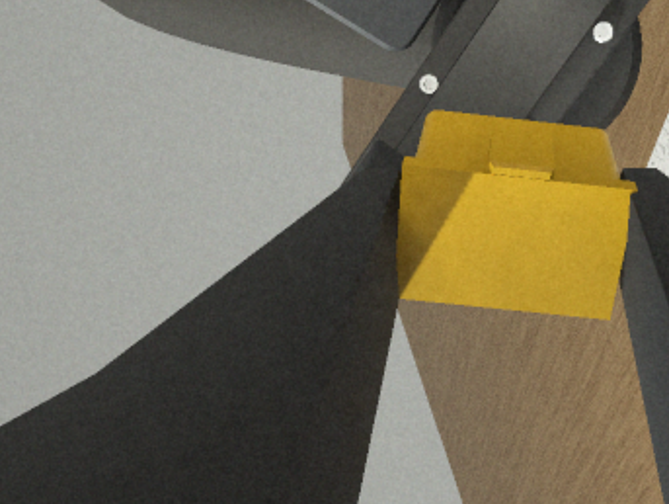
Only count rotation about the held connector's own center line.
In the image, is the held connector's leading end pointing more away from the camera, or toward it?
away
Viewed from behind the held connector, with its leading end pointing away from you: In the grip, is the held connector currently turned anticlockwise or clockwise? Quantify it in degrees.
6.9° clockwise
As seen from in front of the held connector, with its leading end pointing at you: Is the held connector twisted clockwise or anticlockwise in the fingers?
anticlockwise
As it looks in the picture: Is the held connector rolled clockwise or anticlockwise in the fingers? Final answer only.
clockwise
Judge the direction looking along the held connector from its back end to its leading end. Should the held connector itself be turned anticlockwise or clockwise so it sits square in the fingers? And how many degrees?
6.9° anticlockwise
